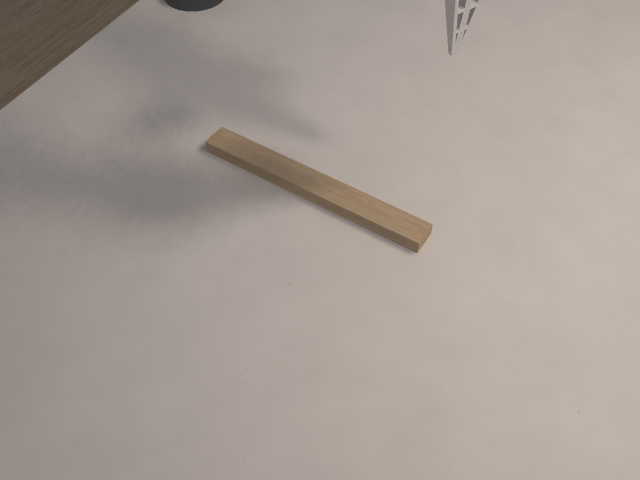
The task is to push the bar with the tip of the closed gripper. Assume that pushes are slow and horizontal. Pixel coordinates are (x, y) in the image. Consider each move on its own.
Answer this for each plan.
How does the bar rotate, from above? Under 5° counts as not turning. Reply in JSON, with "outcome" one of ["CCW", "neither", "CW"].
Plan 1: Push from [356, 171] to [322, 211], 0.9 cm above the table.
{"outcome": "CW"}
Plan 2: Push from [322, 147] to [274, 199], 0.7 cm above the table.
{"outcome": "CCW"}
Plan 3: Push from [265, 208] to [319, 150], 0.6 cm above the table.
{"outcome": "CW"}
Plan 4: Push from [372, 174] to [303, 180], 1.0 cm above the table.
{"outcome": "neither"}
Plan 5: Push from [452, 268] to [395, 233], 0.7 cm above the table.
{"outcome": "neither"}
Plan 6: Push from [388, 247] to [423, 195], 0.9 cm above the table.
{"outcome": "CCW"}
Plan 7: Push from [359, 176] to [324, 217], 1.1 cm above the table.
{"outcome": "CW"}
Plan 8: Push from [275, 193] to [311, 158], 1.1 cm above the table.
{"outcome": "CW"}
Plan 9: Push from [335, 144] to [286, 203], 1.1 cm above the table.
{"outcome": "CCW"}
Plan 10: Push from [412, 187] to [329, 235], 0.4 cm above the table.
{"outcome": "CW"}
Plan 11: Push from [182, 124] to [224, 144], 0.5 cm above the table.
{"outcome": "neither"}
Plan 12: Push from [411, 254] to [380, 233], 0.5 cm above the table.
{"outcome": "neither"}
